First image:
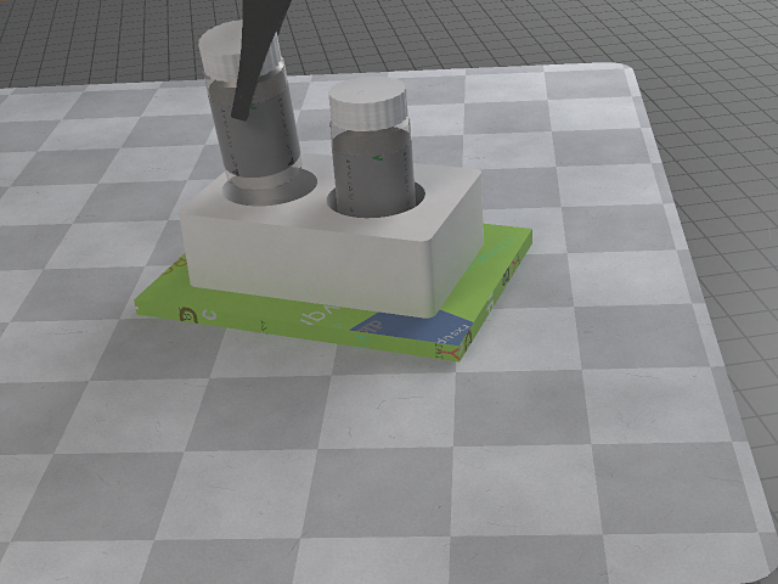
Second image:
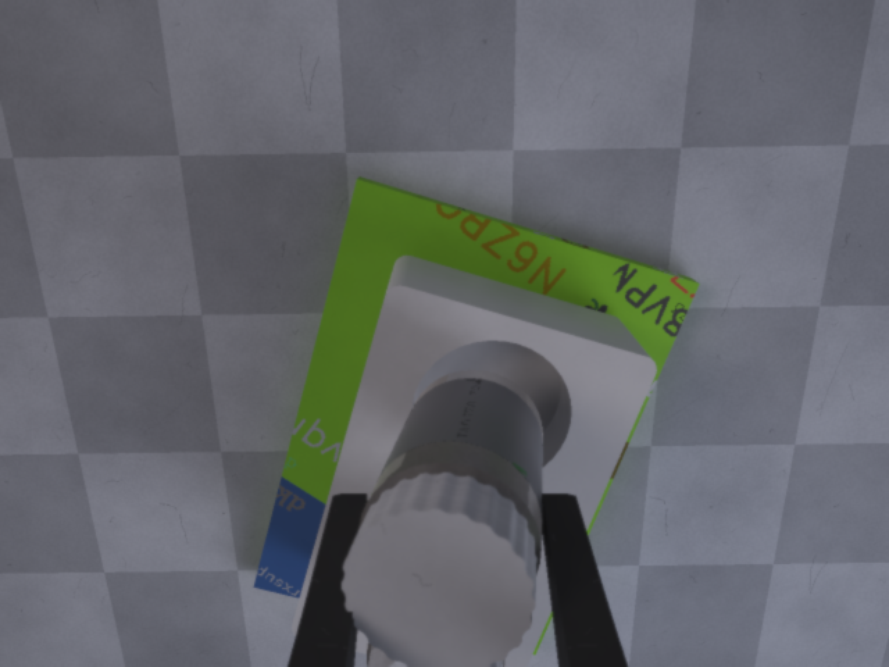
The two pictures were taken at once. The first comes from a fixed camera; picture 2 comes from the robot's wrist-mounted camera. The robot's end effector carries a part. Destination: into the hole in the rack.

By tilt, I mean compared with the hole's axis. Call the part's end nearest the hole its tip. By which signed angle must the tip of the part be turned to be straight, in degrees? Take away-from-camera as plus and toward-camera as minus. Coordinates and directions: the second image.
-3°
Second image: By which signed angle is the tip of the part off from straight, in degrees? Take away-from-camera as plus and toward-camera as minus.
+3°
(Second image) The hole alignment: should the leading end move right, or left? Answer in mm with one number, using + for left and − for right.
-4.5
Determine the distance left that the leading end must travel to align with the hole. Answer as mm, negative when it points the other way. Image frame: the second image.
-4.5
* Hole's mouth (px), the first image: (269, 185)
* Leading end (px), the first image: (265, 172)
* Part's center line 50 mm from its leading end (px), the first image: (244, 69)
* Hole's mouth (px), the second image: (491, 416)
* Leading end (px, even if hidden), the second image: (475, 429)
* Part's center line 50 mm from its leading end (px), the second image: (448, 543)
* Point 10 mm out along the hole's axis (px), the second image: (494, 433)
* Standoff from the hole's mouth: 8.5 mm
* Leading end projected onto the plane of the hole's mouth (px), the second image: (474, 415)
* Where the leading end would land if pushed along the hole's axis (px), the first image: (267, 189)
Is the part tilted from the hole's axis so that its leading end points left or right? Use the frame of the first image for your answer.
Right
